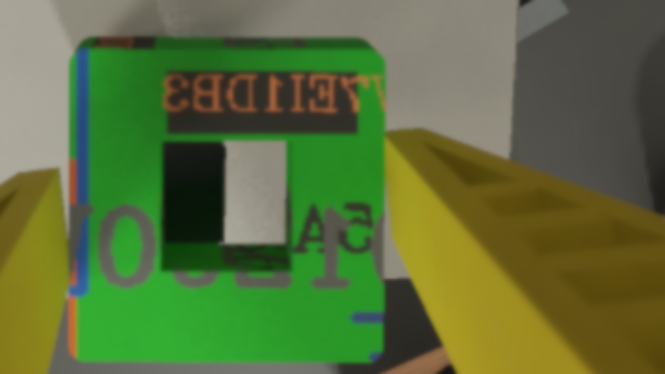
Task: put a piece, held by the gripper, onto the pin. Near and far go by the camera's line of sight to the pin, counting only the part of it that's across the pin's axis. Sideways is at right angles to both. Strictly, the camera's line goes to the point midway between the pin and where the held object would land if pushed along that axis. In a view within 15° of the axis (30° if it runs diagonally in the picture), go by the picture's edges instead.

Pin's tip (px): (176, 197)
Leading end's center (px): (224, 182)
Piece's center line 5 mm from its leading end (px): (225, 195)
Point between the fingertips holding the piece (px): (225, 202)
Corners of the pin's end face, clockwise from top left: (127, 151), (226, 147), (224, 242), (126, 248)
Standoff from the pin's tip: 5.3 mm
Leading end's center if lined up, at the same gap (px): (182, 215)
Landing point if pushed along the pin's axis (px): (216, 166)
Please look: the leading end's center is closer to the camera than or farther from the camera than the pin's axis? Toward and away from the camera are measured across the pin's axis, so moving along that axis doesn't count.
Closer
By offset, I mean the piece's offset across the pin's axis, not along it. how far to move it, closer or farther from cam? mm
farther, 1.7 mm
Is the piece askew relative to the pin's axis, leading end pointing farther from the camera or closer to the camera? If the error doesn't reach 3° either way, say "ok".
Farther
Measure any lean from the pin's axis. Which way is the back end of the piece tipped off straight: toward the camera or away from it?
The back end is tipped toward the camera.
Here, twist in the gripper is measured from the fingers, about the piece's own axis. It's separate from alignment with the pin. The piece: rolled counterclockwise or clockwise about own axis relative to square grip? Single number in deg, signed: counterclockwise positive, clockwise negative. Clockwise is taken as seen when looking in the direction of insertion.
-7
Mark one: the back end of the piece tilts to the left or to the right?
left
